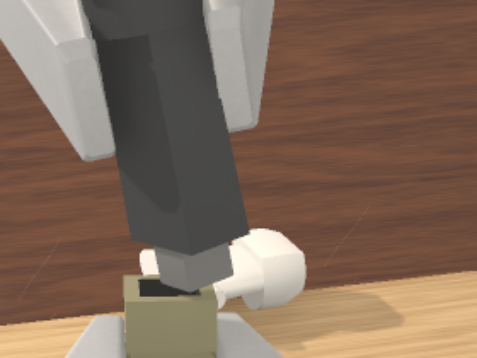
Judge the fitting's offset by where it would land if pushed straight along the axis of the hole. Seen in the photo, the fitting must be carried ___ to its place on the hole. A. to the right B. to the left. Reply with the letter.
B
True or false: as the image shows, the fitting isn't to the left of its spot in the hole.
True
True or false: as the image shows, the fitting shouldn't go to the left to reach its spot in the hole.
False
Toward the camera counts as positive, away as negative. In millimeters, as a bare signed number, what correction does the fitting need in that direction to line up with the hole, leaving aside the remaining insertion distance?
-3
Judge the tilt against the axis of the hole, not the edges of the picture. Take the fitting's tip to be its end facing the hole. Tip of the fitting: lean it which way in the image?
Left
